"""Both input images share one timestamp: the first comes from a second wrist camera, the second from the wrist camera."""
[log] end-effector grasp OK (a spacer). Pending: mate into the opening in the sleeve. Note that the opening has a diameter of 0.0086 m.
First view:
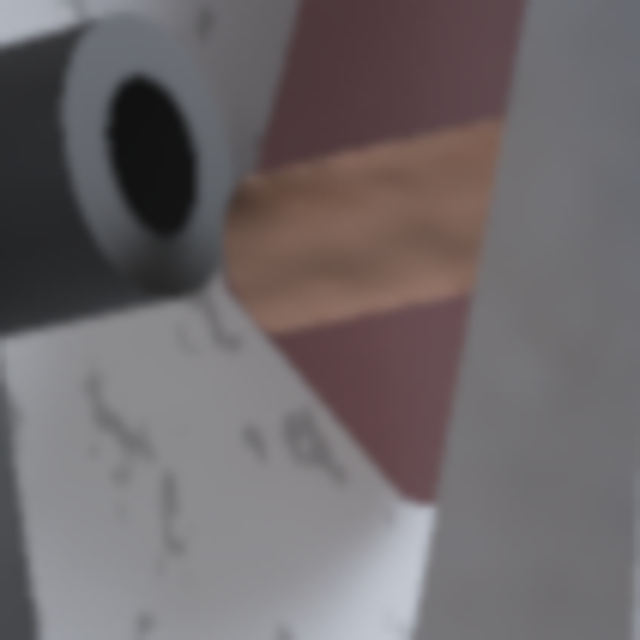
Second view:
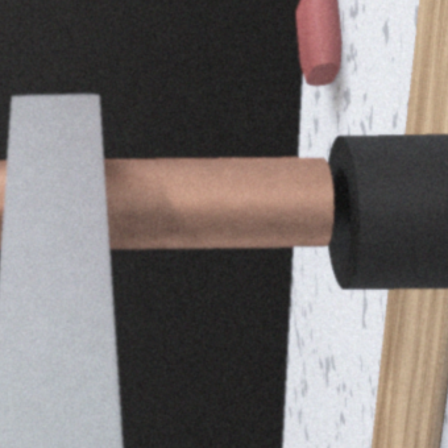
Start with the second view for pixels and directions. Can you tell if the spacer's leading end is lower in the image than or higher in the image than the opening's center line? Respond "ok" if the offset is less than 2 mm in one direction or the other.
ok
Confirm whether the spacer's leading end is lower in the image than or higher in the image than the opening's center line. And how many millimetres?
1 mm higher
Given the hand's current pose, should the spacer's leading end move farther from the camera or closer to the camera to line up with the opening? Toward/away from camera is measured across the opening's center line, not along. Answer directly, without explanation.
farther
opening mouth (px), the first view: (153, 155)
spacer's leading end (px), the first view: (265, 253)
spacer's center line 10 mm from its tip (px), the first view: (437, 215)
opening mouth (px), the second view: (341, 212)
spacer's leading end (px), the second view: (323, 201)
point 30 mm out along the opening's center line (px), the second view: (34, 216)
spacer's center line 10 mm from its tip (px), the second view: (214, 203)
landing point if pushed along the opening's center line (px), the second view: (357, 201)
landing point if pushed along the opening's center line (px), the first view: (214, 265)
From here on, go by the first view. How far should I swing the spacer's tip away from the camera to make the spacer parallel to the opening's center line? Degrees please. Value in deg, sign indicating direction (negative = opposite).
0
